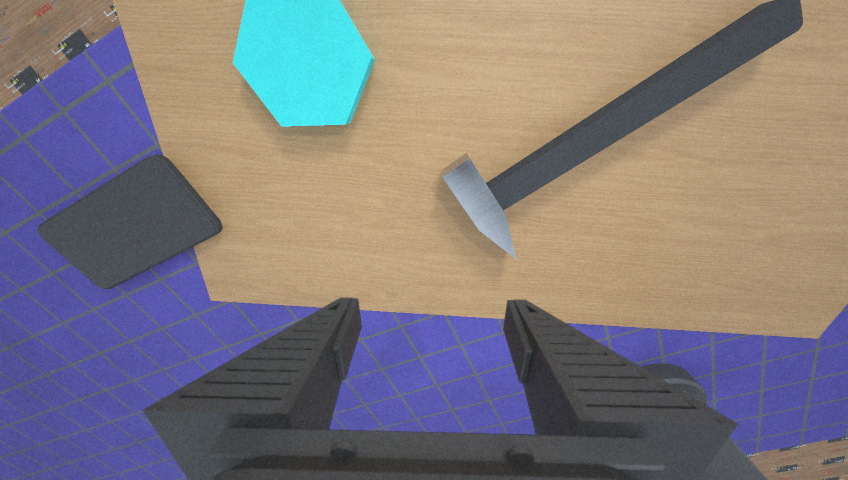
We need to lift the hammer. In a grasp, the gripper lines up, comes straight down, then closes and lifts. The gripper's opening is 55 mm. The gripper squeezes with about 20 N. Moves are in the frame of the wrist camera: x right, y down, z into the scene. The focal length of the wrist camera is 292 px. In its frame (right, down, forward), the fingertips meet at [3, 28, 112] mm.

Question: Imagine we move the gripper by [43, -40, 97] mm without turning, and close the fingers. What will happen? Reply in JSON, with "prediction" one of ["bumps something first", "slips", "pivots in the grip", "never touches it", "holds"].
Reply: {"prediction": "never touches it"}
